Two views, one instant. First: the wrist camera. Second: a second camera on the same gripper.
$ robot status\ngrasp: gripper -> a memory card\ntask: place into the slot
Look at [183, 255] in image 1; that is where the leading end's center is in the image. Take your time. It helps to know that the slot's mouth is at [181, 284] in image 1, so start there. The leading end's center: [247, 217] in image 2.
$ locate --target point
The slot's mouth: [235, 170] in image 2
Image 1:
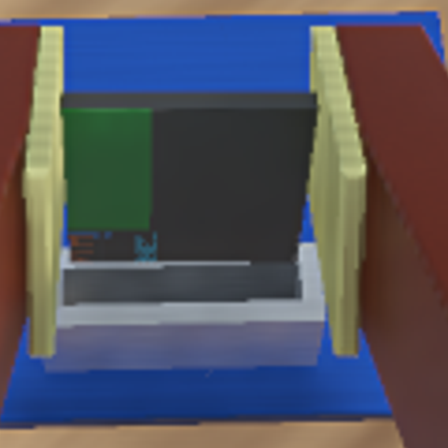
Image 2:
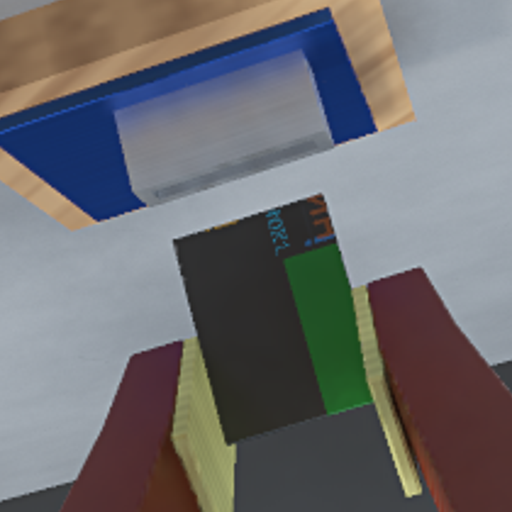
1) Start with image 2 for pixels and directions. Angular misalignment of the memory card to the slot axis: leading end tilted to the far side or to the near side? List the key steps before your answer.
Leading end at [247, 217]
30 mm back along its center line: [301, 409]
If it were straight, that would be at [299, 408]
The difference has a component of 1.9 px to the far side
At about 1.14 px/mm, that's 1.9 / 1.14 = 1.7 mm
Its back end leans asin(1.7 / 30) = 3° that way, so its leading end points to the near side
Answer: Near side
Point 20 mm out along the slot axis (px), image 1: [185, 207]
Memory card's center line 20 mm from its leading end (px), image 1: [186, 162]
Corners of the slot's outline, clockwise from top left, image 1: [61, 268], [300, 263], [302, 300], [61, 305]
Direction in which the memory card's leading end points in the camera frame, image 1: [0.00, 0.62, 0.79]
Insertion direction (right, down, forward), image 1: [0.00, 0.57, 0.82]
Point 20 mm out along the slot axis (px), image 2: [267, 291]
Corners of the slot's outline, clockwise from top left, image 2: [151, 192], [313, 139], [318, 148], [159, 199]
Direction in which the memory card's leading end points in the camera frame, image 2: [-0.26, -0.93, 0.27]
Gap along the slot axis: 8.0 mm
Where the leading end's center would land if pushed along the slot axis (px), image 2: [235, 170]
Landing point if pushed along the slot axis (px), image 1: [181, 284]
